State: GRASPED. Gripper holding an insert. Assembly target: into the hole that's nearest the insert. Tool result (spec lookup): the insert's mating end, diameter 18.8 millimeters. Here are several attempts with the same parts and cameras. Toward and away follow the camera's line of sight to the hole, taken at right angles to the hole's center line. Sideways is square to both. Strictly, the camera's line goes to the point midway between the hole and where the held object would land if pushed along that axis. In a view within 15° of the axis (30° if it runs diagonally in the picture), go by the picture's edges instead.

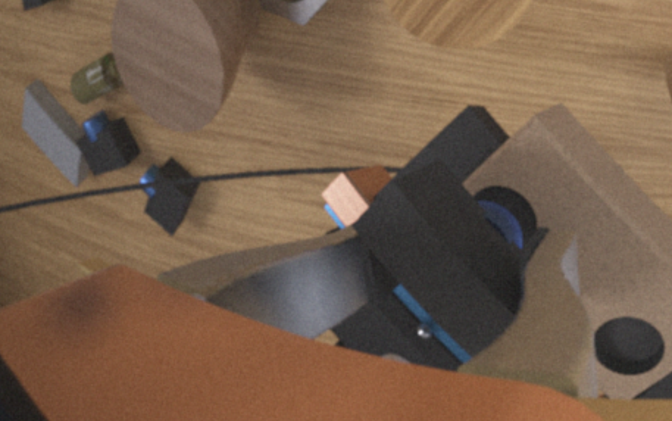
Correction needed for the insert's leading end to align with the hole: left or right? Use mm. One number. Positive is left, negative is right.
0.0

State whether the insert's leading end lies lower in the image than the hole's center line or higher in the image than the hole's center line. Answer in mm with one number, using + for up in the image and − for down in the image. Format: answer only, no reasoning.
0.0

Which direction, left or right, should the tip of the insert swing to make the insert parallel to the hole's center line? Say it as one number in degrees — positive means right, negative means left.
0.0
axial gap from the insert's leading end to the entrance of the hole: 10.2 mm

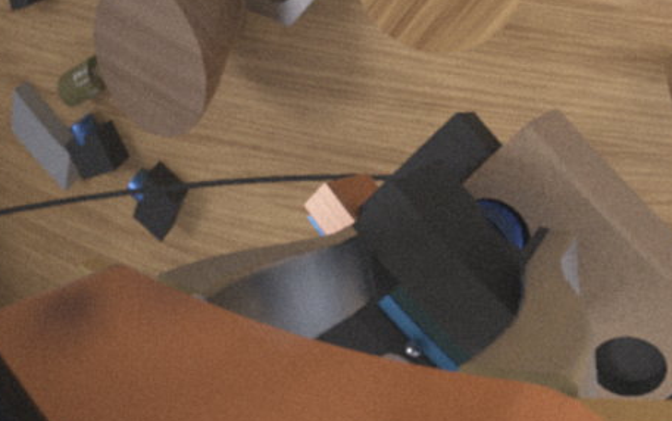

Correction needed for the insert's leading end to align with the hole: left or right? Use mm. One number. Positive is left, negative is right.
-0.7

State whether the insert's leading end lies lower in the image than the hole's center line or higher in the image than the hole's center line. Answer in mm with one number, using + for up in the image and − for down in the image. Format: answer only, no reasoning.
0.7

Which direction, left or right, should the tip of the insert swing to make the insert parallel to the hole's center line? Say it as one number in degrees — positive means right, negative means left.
0.0
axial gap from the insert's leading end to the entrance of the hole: 0.2 mm

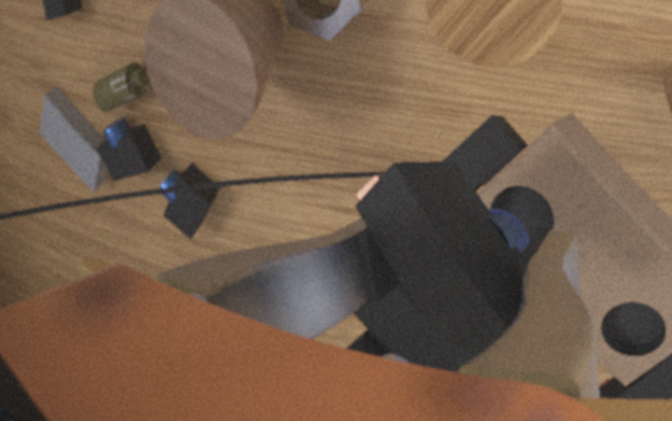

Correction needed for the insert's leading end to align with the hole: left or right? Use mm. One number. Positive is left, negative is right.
2.3

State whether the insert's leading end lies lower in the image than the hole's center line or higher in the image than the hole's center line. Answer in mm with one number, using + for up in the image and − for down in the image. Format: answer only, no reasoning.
1.9

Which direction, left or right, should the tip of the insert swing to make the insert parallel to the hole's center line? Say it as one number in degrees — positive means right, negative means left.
-11.5
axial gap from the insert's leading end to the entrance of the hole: 29.9 mm

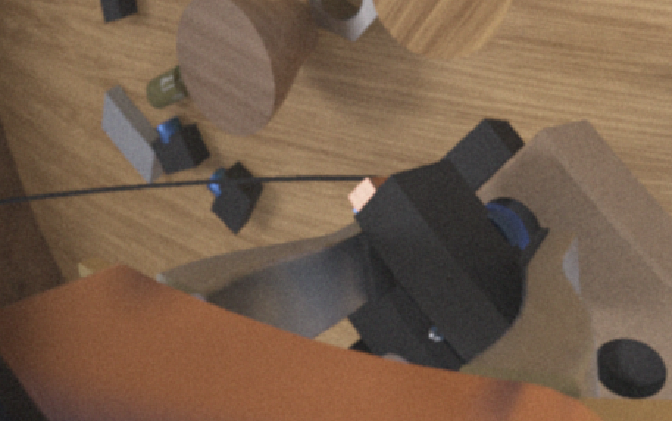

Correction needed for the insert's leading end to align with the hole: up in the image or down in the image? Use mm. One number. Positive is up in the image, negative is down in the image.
-0.5

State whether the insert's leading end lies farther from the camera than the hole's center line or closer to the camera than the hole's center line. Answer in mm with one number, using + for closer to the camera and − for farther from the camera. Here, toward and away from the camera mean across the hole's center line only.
3.8

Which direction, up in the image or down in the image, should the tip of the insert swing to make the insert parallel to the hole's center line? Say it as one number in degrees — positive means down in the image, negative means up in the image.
2.0
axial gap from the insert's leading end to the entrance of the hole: 11.6 mm

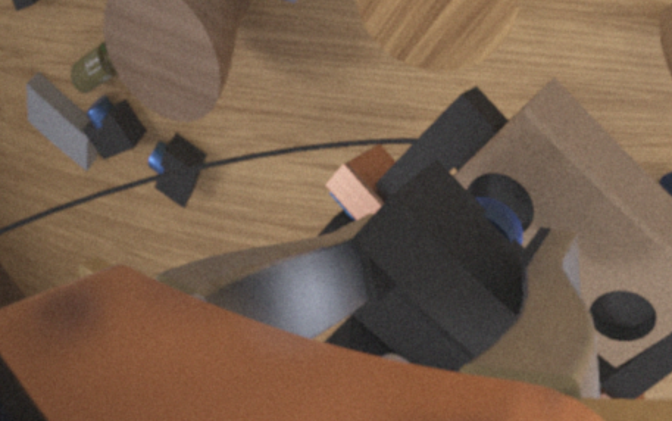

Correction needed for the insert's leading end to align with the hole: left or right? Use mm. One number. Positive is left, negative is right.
1.2

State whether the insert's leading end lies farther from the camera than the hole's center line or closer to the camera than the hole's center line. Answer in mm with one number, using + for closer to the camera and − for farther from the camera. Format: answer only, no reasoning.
3.1
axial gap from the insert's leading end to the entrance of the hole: 16.9 mm

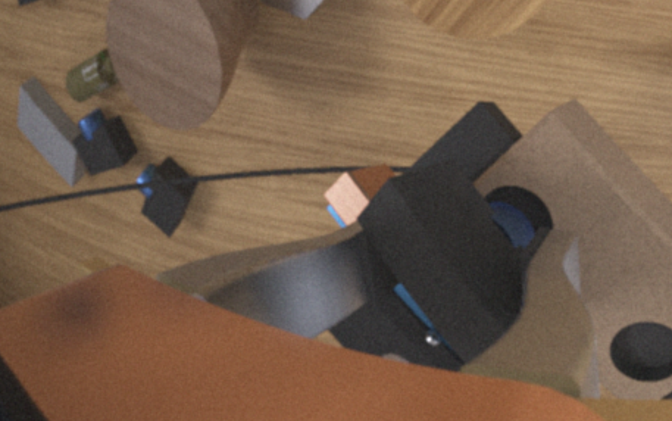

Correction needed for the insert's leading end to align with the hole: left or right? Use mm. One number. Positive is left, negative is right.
-1.4

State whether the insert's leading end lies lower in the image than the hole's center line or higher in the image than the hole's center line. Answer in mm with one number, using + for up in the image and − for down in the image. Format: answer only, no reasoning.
-1.9

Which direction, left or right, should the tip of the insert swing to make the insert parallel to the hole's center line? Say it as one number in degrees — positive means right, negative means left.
-12.3
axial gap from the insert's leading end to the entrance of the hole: 4.5 mm

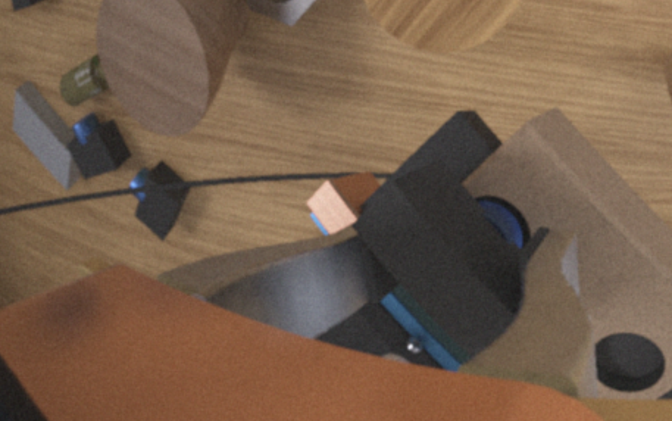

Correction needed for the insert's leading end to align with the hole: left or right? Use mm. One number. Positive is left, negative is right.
-0.2

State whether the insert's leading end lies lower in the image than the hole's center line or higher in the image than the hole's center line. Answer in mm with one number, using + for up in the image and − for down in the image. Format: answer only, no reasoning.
0.6

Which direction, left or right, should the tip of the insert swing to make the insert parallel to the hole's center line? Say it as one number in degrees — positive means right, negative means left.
0.0
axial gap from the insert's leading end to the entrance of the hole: 2.1 mm

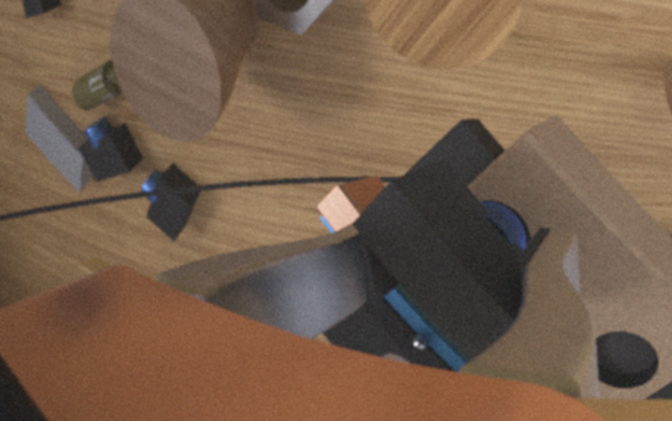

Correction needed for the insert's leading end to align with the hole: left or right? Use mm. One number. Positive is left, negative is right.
3.1

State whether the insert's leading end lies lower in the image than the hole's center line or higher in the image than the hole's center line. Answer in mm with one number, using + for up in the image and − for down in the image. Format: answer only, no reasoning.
3.9

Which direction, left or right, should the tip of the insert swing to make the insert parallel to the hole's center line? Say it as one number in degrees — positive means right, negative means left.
-2.4
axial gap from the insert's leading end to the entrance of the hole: 8.7 mm
